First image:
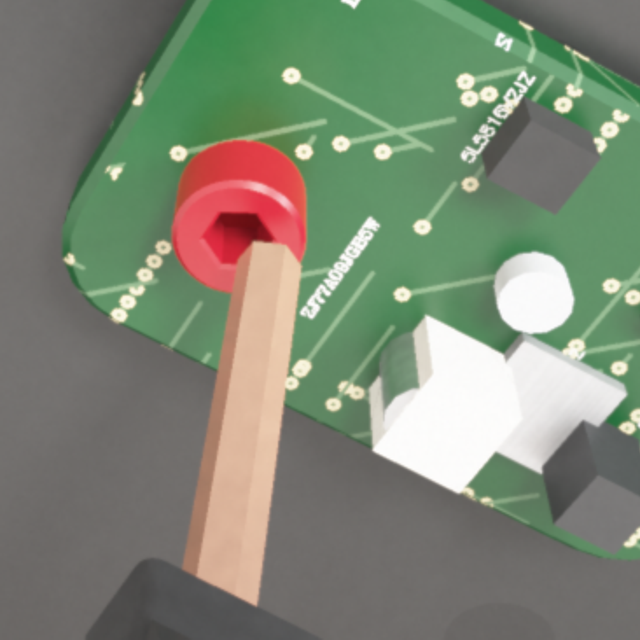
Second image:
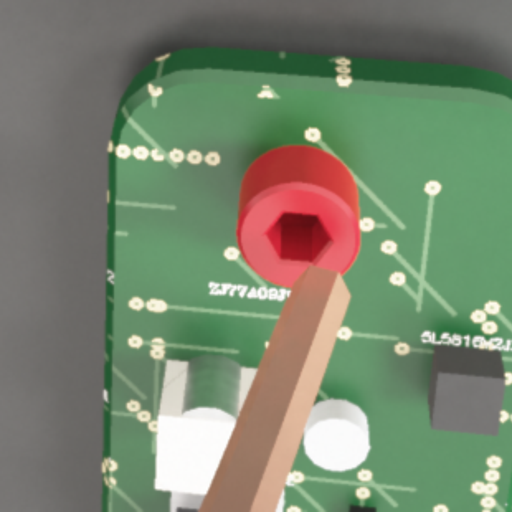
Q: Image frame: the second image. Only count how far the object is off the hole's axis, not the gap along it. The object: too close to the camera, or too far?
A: Too far
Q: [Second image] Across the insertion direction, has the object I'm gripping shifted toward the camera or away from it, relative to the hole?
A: It has shifted away from the camera.
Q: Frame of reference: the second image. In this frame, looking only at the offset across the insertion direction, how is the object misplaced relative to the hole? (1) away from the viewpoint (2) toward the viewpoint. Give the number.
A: 1
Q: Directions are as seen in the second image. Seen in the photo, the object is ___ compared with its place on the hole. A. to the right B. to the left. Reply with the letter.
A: A
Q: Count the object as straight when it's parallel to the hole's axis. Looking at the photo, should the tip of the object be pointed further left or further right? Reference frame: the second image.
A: It should be pointed further left.
